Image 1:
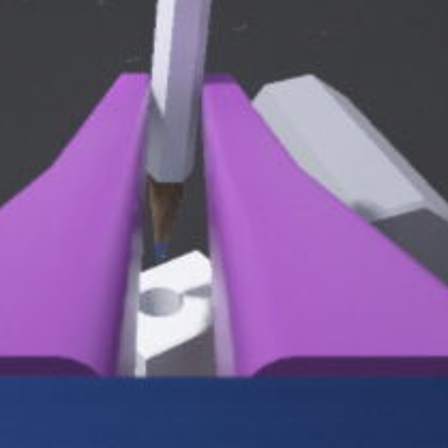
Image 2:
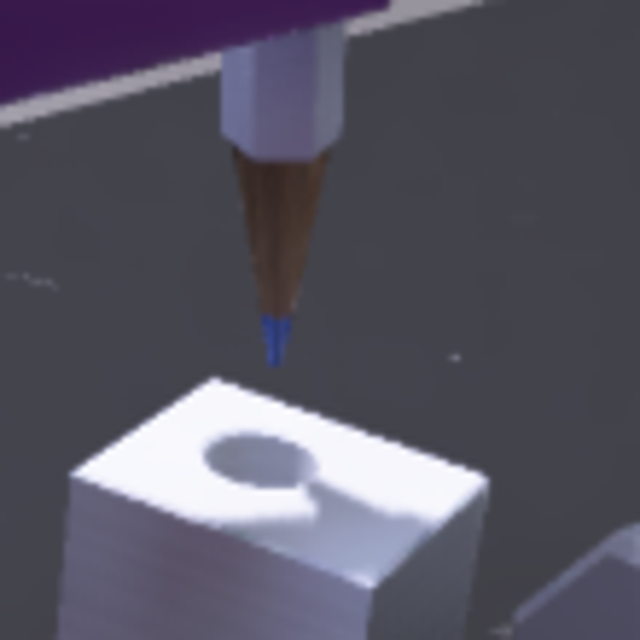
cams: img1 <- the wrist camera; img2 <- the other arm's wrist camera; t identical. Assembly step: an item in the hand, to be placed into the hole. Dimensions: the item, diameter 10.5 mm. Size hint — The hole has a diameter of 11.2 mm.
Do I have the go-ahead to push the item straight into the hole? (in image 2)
Not yet. Swing the item's rear end 5° right and 8° to the far side, pivoting on its leading end. Then push it straight in.
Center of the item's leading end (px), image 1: (159,260)
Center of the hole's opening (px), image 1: (159,300)
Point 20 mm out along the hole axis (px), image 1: (159,220)
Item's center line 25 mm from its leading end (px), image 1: (168,167)
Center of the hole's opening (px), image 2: (263,457)
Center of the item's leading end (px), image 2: (275,364)
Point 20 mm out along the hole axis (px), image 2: (287,266)
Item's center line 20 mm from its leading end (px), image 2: (280,177)
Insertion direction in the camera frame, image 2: [-0.16, 0.88, 0.44]
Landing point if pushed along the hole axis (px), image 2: (263,457)
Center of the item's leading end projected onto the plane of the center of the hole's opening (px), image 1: (159,299)
